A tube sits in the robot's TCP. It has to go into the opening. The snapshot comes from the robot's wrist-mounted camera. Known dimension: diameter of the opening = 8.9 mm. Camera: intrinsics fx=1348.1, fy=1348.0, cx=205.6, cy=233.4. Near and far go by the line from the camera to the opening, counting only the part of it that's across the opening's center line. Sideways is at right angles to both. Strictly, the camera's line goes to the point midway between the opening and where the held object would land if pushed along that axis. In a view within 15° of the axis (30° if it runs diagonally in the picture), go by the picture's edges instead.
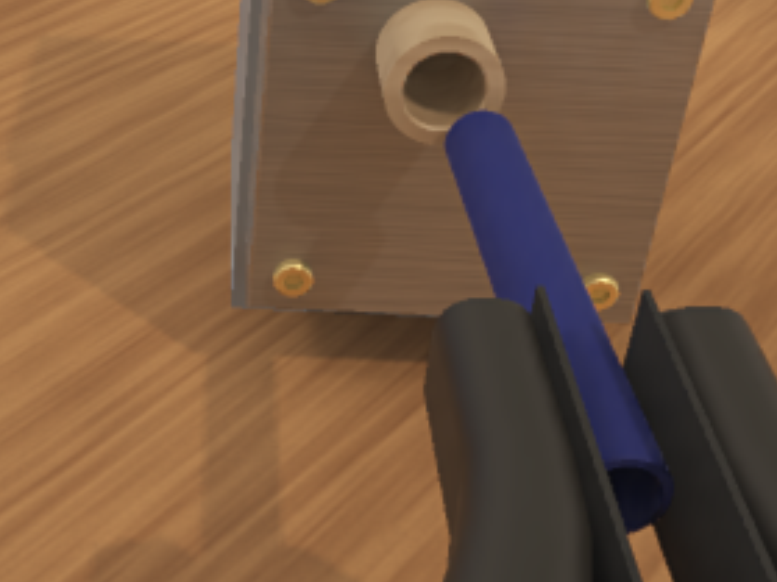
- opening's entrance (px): (444, 91)
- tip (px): (480, 142)
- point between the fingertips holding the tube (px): (578, 349)
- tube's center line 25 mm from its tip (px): (528, 263)
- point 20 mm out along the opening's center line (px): (473, 185)
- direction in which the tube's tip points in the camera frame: [0.00, -0.51, 0.86]
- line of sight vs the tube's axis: 29°
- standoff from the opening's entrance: 1.2 mm
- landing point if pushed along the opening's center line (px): (478, 137)
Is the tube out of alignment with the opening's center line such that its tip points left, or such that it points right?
left
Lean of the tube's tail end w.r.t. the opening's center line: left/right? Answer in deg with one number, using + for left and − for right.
-2
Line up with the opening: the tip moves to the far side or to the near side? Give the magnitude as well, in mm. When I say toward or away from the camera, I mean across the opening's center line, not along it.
6.6 mm to the near side
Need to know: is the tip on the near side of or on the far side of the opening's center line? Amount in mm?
6.6 mm to the far side
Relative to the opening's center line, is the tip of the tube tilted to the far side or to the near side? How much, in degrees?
1° to the far side
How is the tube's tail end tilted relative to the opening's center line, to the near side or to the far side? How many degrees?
1° to the near side
